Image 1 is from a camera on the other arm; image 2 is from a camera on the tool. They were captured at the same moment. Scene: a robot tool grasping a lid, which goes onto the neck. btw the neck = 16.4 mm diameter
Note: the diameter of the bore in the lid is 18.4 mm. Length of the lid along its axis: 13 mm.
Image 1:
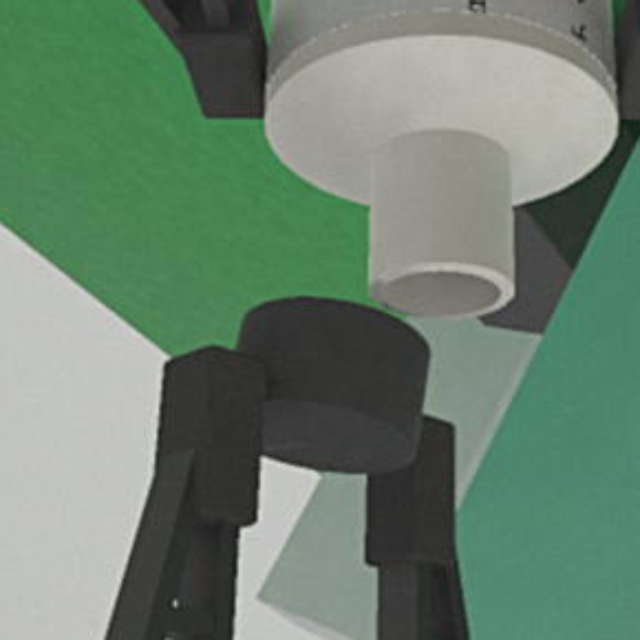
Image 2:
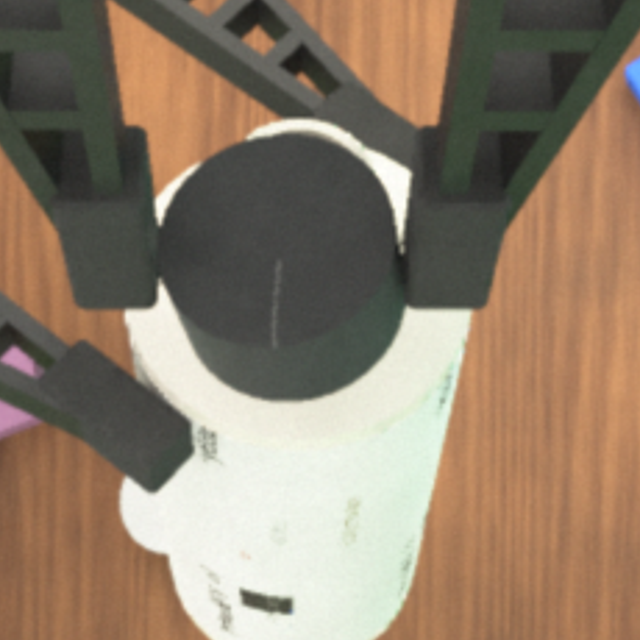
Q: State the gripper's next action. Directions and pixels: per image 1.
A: Tilt the lid's back end 8° right and 5° farther from the camera, pivoting on its leading end. Shift the lid 12.0 mm right and 10.3 mm closer to the camera. Then guide it straight on.
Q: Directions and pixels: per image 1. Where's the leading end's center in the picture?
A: (336, 339)
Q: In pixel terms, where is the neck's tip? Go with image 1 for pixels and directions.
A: (441, 294)
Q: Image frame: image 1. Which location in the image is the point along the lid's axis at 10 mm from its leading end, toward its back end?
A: (321, 418)
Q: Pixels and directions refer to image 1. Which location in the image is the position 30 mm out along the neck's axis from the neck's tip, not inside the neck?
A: (441, 565)
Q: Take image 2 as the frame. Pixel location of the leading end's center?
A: (294, 300)
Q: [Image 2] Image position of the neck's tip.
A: (300, 181)
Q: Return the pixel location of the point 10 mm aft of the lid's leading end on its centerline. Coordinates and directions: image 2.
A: (279, 251)
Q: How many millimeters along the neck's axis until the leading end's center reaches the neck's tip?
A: 1.9 mm
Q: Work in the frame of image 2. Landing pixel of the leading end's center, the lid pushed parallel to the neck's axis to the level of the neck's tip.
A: (294, 310)
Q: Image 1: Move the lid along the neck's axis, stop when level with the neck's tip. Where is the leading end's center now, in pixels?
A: (337, 325)
